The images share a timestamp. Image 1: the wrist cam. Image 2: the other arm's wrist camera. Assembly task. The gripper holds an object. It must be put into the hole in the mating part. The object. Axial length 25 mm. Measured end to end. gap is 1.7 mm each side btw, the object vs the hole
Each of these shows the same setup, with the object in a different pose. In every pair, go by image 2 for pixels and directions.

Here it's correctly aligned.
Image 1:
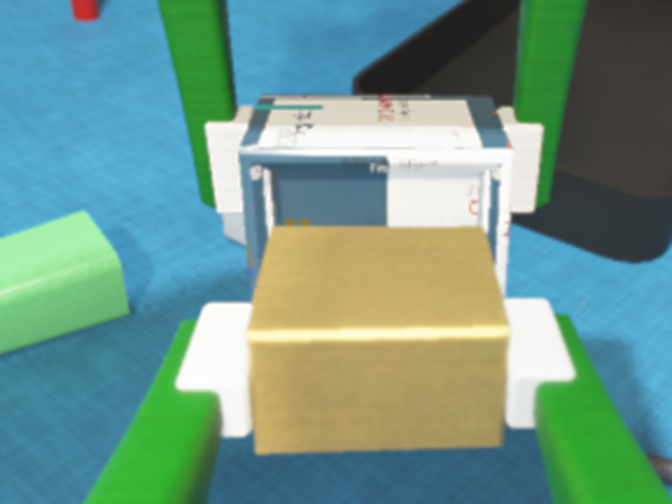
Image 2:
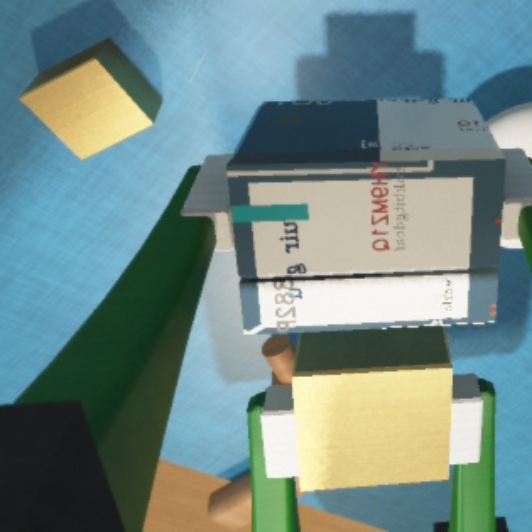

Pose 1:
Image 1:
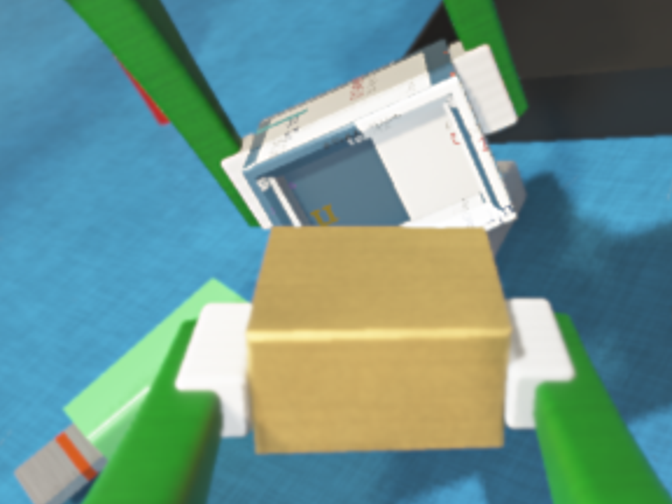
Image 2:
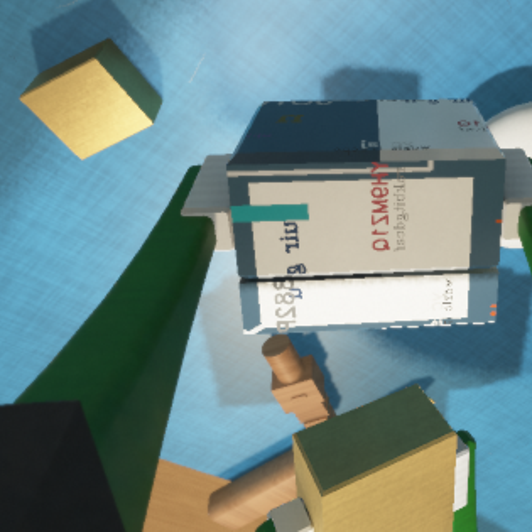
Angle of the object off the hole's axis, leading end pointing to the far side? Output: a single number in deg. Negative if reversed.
0
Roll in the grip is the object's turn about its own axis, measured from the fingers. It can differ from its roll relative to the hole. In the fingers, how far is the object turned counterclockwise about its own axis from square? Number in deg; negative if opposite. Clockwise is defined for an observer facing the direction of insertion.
0
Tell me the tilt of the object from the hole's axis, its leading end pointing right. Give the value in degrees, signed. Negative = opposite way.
0
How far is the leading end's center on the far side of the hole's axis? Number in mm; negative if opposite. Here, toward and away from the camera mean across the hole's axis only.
-1.5

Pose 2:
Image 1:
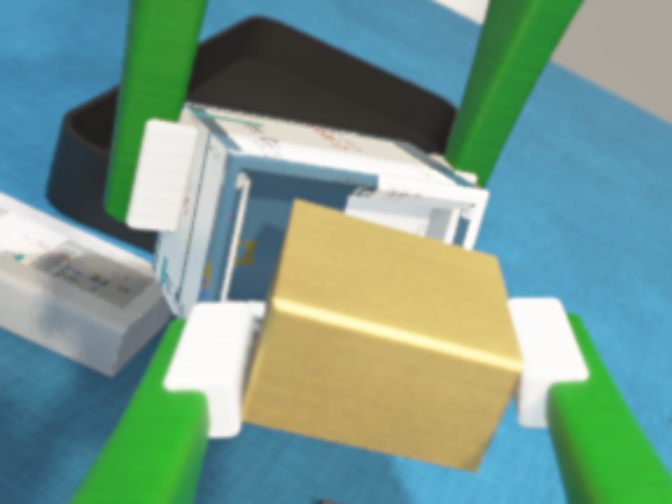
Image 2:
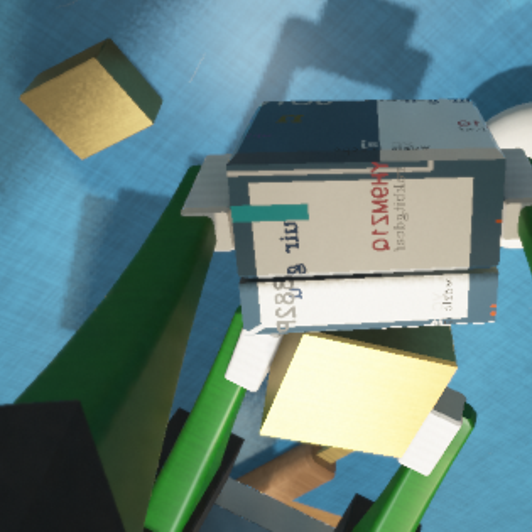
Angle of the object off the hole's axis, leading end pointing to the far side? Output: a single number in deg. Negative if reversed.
-9
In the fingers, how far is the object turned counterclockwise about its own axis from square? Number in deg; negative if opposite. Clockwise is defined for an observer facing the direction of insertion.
-18
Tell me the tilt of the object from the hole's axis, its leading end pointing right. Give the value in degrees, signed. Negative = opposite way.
21
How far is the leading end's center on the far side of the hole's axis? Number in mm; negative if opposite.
-1.1

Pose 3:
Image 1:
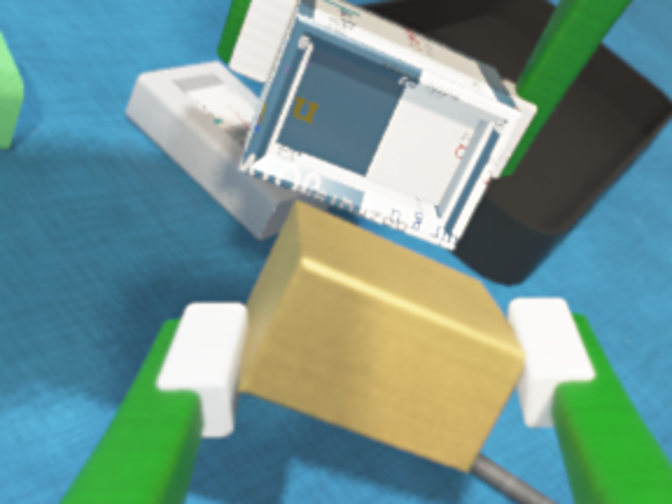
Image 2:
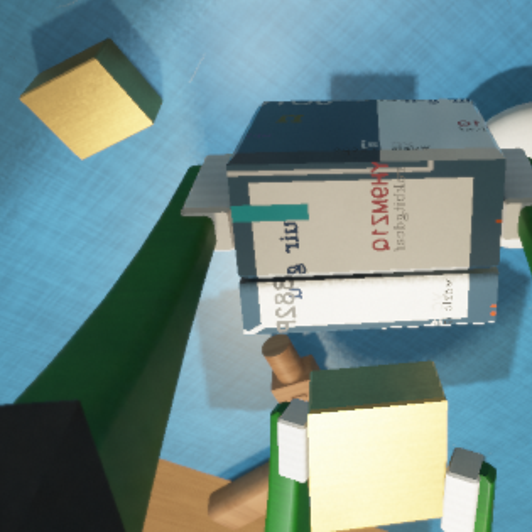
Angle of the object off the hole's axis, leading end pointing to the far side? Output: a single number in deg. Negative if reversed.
11
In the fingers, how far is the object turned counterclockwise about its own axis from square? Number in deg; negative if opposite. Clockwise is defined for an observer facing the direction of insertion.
-27
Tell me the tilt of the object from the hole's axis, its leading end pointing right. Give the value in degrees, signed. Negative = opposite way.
0
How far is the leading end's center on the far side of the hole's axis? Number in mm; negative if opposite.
9.5

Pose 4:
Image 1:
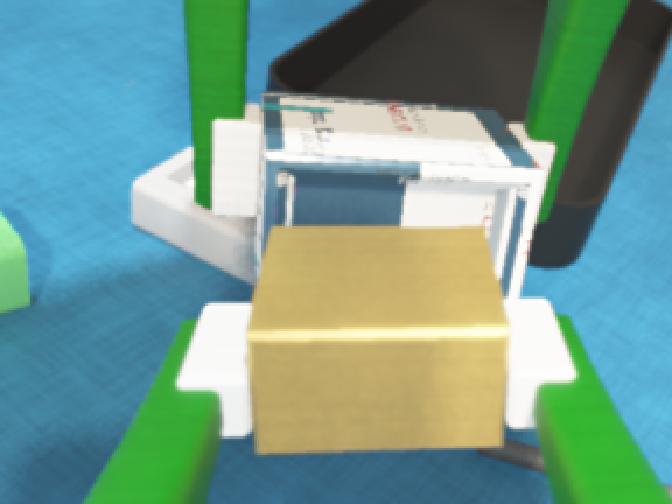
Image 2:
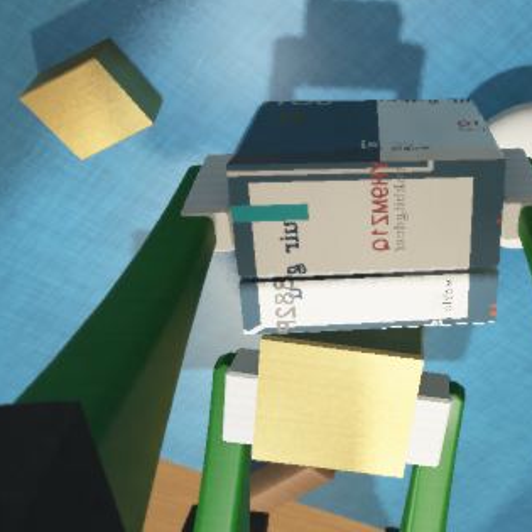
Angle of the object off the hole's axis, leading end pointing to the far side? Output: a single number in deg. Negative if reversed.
0
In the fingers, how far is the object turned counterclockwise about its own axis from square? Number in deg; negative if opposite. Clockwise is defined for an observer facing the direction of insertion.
0
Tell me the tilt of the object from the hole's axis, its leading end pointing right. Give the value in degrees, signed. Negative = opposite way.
8

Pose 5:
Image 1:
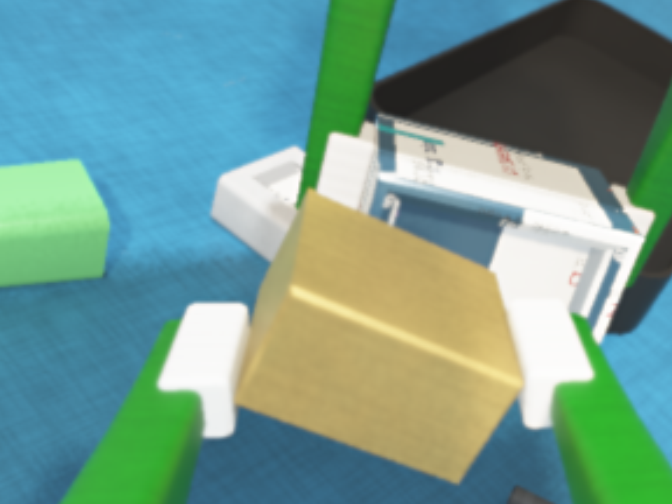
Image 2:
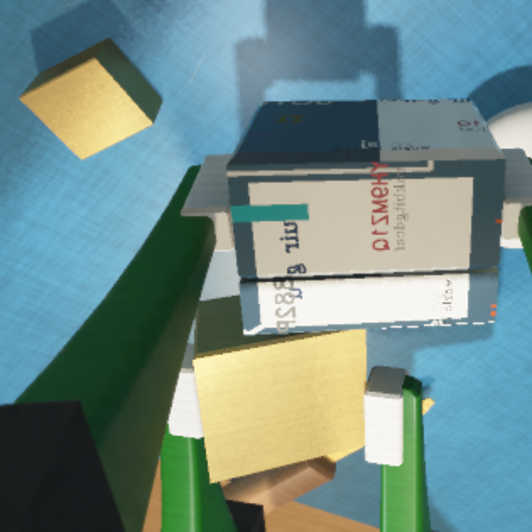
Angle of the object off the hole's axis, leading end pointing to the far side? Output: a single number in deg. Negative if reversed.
0
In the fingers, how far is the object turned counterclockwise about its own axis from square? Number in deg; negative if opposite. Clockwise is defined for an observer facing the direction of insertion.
-27
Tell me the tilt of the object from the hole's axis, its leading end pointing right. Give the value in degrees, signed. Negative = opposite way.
0
